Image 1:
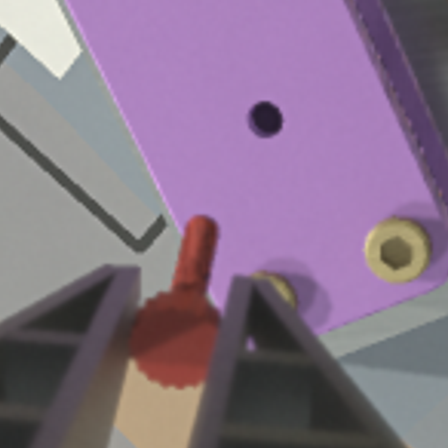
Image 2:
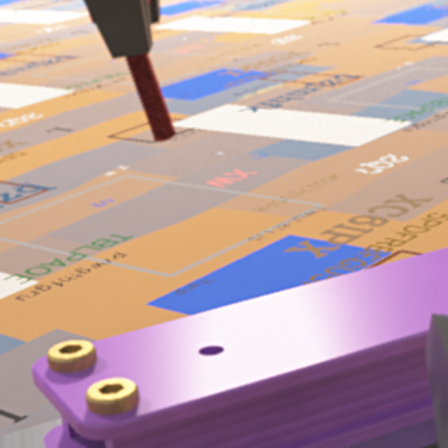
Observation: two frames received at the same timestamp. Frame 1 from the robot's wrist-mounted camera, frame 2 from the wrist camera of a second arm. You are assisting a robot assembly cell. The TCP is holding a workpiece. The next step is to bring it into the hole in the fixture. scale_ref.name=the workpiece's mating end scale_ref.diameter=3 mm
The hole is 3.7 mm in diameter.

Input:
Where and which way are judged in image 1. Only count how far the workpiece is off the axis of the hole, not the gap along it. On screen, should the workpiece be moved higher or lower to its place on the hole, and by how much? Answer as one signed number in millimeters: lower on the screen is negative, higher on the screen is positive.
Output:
+2.8 mm

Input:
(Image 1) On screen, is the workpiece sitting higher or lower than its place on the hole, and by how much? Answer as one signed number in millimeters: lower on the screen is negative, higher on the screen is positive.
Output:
-2.8 mm

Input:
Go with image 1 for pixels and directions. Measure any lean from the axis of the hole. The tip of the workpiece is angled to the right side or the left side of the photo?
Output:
It is angled to the left side.

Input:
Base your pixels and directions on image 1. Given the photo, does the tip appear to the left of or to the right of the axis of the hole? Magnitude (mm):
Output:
2.0 mm right

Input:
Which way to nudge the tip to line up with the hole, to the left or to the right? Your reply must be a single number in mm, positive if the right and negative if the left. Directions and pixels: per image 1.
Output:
-2.0

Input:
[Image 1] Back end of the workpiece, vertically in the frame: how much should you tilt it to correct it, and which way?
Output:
12°, up

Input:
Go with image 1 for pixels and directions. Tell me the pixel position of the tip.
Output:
(202, 229)

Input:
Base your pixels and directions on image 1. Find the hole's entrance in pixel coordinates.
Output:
(265, 119)

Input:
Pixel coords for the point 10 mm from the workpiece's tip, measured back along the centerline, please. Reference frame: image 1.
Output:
(189, 289)

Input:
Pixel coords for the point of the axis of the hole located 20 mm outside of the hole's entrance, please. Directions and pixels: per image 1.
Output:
(210, 167)

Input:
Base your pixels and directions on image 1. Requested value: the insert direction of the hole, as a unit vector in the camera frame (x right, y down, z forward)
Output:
[0.21, -0.37, 0.90]

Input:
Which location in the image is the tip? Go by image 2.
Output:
(165, 136)

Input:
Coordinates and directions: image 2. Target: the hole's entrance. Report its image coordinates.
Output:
(211, 350)

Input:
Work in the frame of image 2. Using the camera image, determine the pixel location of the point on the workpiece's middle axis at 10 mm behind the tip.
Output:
(138, 60)

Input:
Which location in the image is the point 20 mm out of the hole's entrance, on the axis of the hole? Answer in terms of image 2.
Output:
(196, 208)

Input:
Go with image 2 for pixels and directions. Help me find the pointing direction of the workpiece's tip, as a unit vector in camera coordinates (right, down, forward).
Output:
[0.29, 0.78, 0.56]

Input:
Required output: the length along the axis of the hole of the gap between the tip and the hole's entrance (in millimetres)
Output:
30.0

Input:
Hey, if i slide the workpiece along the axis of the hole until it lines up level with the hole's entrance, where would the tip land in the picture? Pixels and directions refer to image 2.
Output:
(190, 358)

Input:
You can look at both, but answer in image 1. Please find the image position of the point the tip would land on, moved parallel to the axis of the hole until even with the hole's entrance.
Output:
(285, 148)

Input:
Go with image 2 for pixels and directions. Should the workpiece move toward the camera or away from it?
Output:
away

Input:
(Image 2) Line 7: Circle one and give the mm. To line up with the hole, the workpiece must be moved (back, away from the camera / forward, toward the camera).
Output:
Back, away from the camera, 1.9 mm
